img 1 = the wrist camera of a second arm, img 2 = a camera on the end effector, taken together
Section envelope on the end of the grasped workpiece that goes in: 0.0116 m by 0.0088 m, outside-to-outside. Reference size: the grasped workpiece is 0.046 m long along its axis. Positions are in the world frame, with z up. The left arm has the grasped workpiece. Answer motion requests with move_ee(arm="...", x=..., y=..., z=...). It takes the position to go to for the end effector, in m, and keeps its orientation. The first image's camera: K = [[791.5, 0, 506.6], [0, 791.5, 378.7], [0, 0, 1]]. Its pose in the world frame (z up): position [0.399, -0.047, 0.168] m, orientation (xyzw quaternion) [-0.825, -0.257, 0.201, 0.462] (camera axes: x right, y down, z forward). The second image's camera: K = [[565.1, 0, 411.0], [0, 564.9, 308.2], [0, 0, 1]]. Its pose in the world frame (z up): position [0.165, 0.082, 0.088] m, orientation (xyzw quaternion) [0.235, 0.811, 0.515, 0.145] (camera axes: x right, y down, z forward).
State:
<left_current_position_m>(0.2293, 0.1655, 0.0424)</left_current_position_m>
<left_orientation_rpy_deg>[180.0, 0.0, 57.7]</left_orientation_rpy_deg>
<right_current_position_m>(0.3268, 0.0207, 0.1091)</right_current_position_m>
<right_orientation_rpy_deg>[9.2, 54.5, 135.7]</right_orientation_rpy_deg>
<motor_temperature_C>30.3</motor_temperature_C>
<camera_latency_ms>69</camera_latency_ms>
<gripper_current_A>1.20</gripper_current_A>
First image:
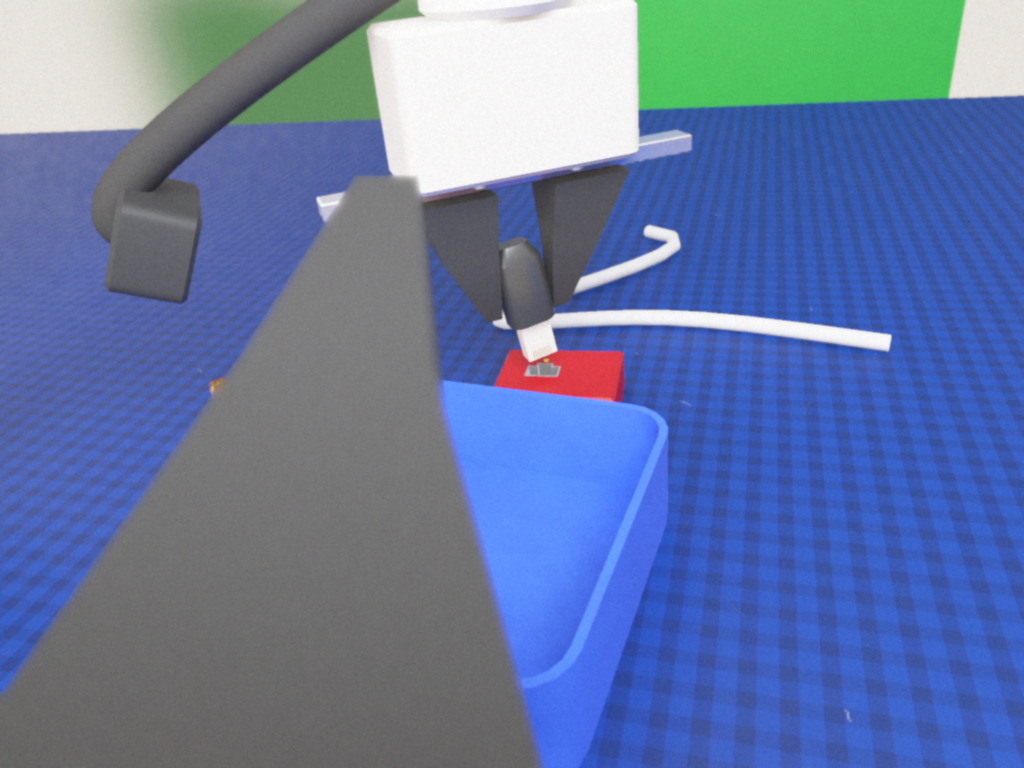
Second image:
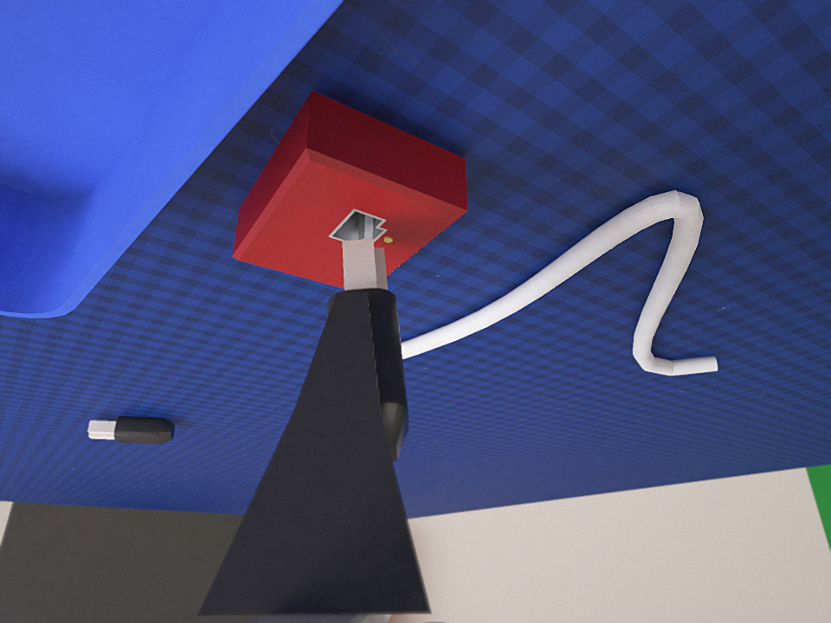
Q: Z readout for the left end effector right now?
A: 0.0424 m

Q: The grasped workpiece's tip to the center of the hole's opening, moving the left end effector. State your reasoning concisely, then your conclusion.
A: Now at (0.2293, 0.1655, 0.0424)
Move by (0.0008, -0.0005, -0.0072)
x: 0.2293 + 0.0008 = 0.2301
y: 0.1655 - 0.0005 = 0.1650
z: 0.0424 - 0.0072 = 0.0352
So: move_ee(arm="left", x=0.2301, y=0.1650, z=0.0352)

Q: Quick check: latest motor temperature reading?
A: 30.3 C
